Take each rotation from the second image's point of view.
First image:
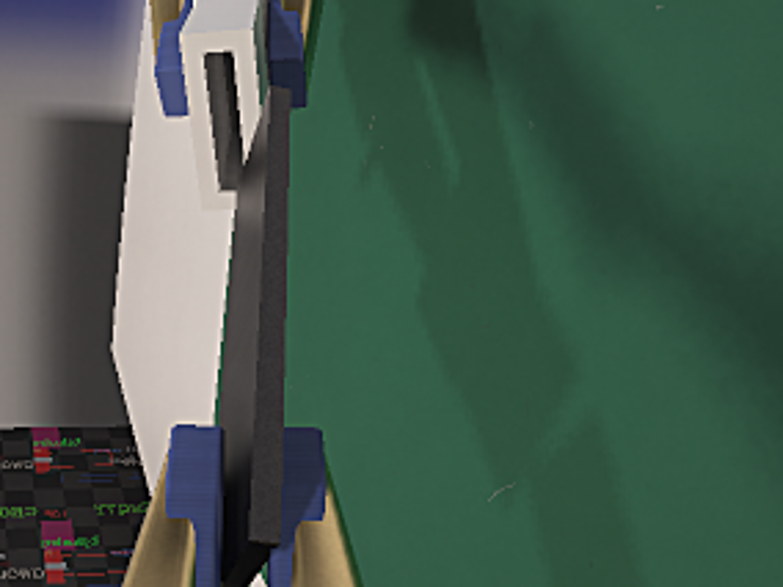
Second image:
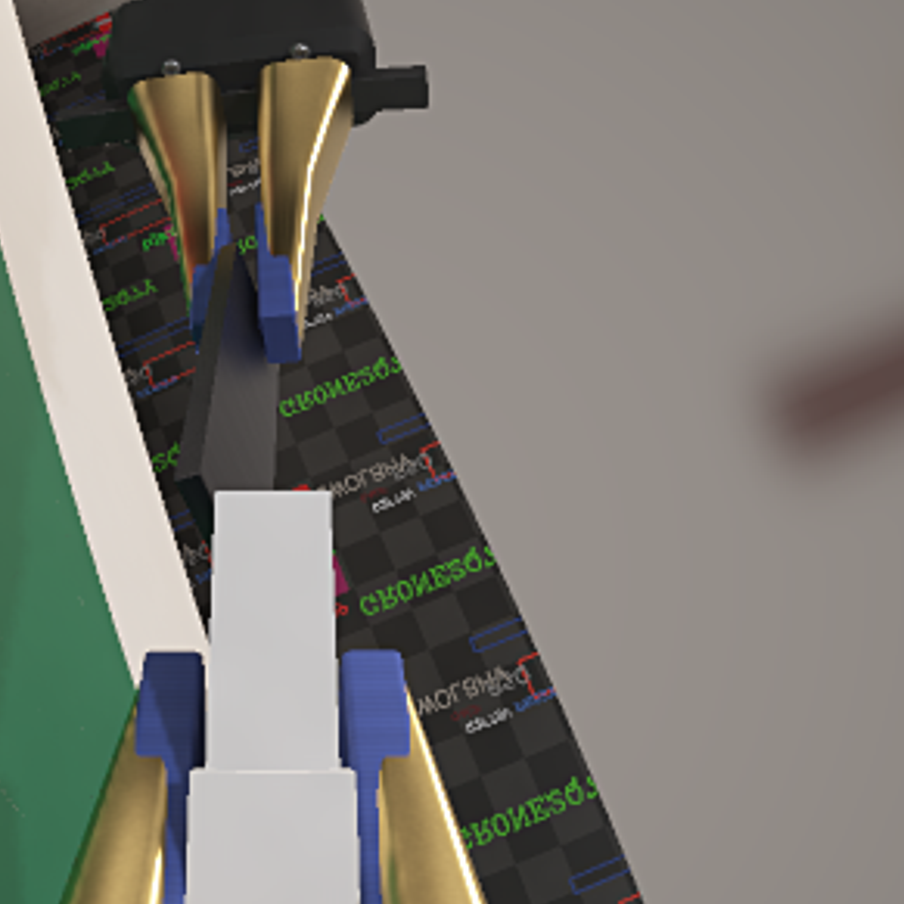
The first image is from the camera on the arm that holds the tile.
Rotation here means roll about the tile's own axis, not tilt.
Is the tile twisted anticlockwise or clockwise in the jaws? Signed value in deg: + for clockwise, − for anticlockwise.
-12
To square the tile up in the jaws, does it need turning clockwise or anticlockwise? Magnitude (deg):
12 deg clockwise
